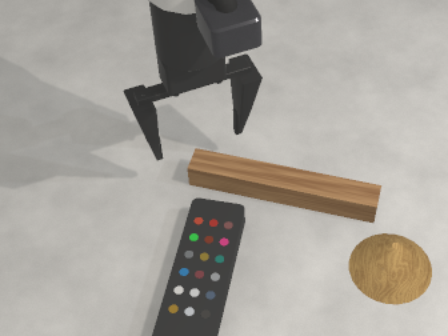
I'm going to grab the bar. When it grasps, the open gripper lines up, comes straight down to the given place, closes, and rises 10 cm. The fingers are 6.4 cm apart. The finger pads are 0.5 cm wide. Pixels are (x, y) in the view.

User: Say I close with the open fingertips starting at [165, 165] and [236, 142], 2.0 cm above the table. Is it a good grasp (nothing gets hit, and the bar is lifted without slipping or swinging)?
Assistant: No.
